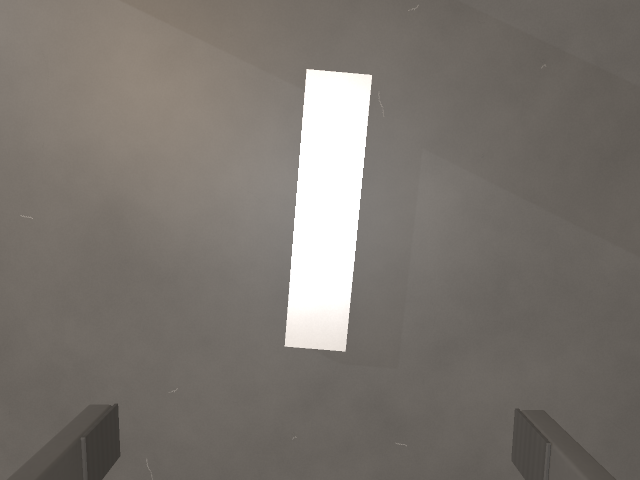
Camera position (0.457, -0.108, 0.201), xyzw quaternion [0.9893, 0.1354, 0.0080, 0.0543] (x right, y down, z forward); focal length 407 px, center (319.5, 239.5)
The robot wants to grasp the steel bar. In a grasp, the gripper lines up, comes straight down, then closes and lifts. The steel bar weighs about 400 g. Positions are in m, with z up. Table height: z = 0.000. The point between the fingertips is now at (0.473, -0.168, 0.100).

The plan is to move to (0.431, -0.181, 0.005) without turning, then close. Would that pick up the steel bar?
No.
